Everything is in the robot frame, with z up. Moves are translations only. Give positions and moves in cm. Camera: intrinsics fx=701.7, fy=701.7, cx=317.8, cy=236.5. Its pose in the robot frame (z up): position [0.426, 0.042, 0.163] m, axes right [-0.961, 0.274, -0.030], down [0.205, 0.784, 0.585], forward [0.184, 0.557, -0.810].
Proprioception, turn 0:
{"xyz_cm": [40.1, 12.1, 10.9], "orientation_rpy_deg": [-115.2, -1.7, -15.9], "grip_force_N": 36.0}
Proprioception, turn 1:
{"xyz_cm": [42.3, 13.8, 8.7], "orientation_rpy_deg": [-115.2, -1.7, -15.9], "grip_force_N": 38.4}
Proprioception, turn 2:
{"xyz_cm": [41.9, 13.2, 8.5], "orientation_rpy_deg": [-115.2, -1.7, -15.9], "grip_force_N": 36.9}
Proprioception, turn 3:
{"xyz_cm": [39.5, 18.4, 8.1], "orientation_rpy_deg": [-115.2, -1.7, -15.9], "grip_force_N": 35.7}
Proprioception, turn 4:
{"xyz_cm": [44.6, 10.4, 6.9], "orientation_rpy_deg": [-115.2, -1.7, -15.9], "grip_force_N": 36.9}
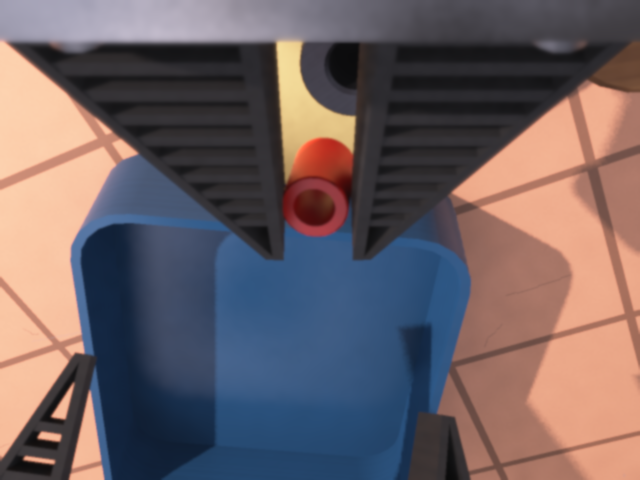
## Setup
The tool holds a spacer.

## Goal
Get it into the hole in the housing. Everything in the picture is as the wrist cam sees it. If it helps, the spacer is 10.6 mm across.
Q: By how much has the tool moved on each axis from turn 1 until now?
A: [2.3, -3.4, -1.8]

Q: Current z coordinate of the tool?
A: 6.9

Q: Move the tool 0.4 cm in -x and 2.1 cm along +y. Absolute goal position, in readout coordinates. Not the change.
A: [44.2, 12.5, 6.9]
